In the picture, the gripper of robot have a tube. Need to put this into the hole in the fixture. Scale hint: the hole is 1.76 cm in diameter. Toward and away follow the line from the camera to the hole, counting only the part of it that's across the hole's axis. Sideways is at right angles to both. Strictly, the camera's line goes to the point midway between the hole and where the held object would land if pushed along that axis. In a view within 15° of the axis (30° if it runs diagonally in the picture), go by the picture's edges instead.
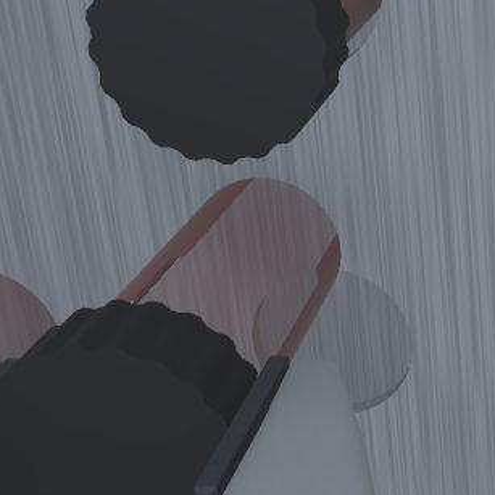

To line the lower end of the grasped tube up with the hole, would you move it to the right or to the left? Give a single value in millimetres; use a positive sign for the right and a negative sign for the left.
11
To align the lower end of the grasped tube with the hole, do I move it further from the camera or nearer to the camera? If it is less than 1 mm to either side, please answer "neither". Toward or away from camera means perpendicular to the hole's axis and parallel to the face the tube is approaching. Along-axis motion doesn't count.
Further
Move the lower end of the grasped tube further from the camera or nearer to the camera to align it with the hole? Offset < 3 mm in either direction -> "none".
Further
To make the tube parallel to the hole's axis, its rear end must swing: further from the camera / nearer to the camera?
Further
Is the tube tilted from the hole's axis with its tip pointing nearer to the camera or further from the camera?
Further
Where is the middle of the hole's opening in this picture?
[332, 343]
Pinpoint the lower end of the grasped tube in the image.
[269, 246]
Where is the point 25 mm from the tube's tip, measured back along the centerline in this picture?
[207, 332]
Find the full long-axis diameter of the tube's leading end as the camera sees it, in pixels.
136 px
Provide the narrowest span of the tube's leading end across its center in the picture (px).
120 px
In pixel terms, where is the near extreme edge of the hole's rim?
[370, 281]
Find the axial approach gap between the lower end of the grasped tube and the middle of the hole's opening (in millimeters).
2 mm
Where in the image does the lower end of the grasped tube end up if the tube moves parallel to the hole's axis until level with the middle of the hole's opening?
[275, 238]
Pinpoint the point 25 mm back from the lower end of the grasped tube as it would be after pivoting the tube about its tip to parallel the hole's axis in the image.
[199, 343]
